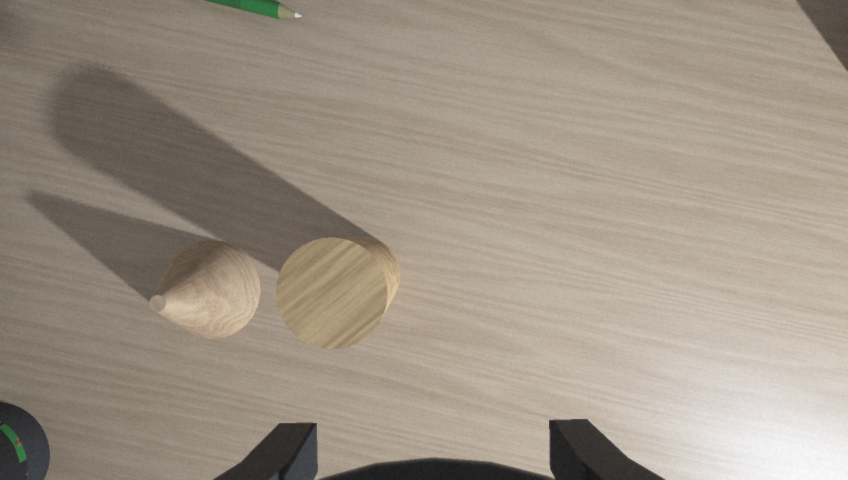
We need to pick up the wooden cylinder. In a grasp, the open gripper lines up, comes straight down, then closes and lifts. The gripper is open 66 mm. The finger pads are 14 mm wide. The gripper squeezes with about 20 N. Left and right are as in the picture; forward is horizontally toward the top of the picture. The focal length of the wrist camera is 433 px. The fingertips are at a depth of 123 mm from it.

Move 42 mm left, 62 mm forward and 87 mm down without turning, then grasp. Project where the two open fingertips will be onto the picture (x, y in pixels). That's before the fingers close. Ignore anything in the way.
(276, 231) and (412, 229)

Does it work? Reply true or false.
false

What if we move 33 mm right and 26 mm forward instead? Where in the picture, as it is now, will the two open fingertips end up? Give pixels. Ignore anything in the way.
(432, 355) and (666, 352)

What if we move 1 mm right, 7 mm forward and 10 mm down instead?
(329, 409) and (544, 406)
